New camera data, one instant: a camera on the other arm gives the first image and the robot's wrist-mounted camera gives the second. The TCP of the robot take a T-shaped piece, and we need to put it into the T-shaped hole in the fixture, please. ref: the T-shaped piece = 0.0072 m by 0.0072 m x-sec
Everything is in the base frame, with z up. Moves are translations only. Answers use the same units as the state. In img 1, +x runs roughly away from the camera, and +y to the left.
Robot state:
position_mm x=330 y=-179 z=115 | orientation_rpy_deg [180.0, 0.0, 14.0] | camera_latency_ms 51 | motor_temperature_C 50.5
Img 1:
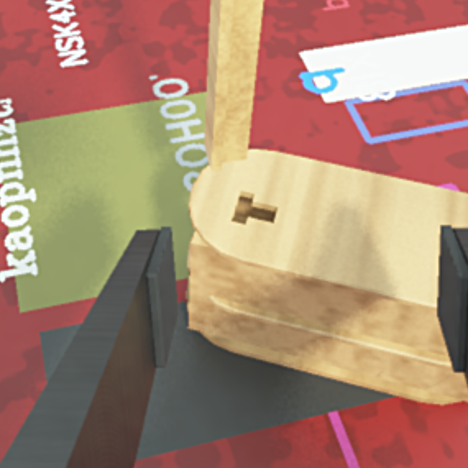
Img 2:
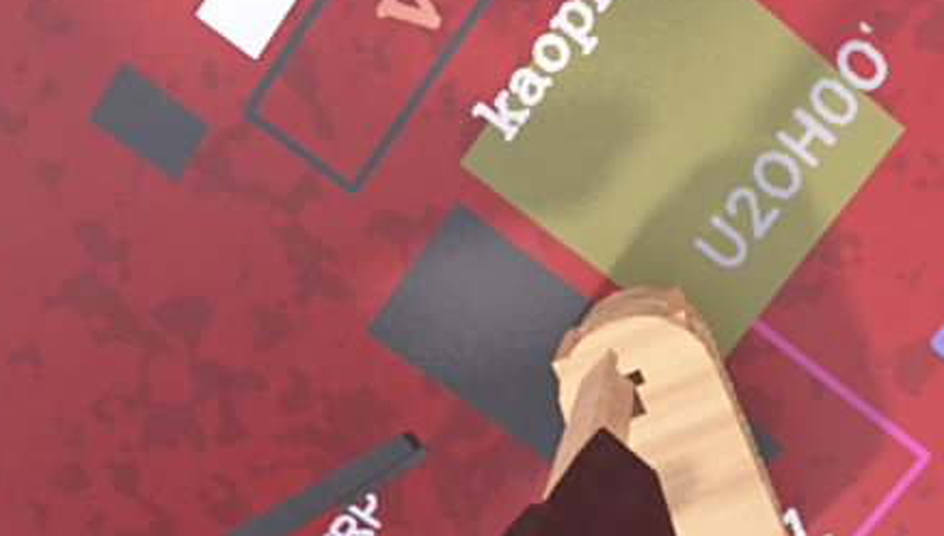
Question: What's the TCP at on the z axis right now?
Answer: 115 mm
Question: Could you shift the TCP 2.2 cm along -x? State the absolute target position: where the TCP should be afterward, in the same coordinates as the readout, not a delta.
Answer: x=308 y=-179 z=115
